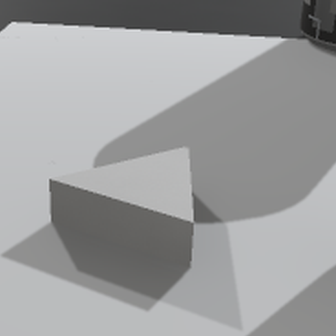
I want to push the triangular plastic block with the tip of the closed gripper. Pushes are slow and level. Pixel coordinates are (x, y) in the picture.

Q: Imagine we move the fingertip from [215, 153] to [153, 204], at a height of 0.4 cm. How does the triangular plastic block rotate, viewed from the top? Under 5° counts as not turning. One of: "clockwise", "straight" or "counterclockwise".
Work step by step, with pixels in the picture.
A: In the picture, it goes mostly left.
The center of mass is at [143, 201]. Projected to the push's height, it's at [142, 209].
The push's line passes through the center of mass.
Pushing left, through the center of mass, slides it with almost no turn.
Answer: straight
